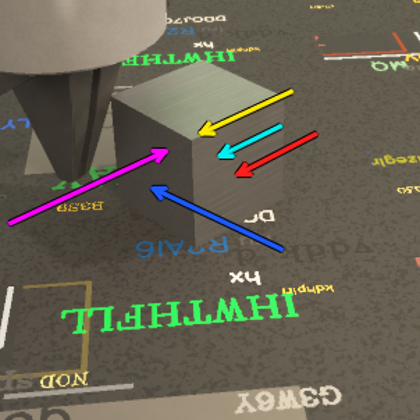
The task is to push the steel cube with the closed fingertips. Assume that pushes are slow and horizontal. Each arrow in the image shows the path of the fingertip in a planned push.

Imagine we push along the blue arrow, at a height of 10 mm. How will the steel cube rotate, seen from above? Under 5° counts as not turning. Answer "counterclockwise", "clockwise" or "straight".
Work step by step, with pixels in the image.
The push goes from [281, 249] to [153, 188].
In the image, it goes mostly left.
The center of mass is at [199, 149]. Projected to the push's height, it's at [199, 172].
The push's line passes below the center of mass.
Pushing left, below the center of mass, turns it clockwise.
Answer: clockwise
